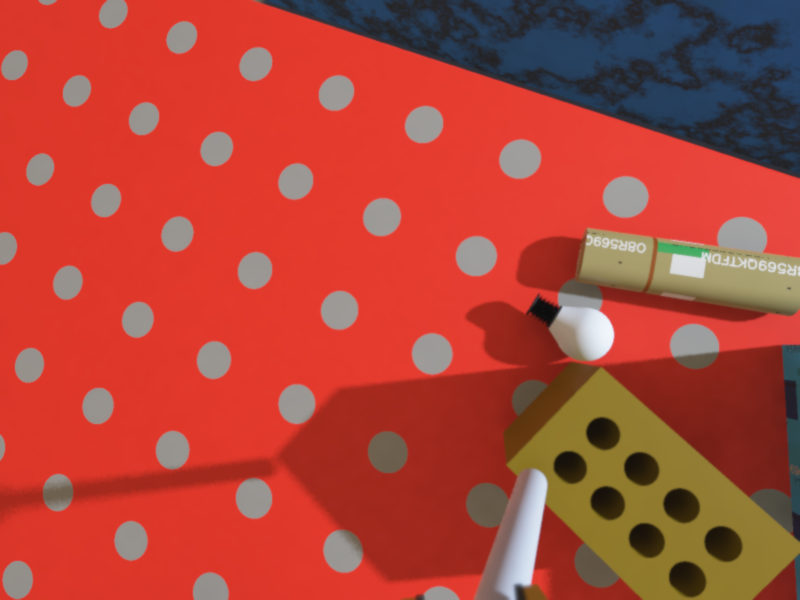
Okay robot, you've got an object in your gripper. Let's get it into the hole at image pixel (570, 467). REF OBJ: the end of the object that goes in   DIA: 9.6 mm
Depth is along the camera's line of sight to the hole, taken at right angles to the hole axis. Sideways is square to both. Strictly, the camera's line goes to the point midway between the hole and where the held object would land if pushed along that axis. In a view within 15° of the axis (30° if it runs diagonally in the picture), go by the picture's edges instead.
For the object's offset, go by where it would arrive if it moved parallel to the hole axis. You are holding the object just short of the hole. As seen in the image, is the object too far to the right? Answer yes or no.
No
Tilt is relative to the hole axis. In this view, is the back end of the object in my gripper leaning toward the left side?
Yes
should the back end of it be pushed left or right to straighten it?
right
